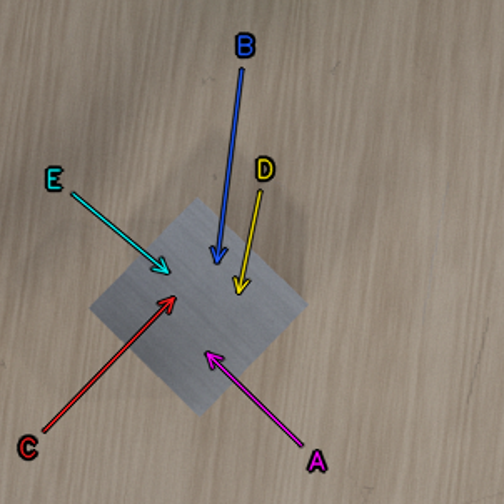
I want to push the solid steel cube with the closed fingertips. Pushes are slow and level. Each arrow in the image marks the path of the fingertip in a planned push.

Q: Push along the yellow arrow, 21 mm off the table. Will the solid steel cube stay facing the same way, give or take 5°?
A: No.
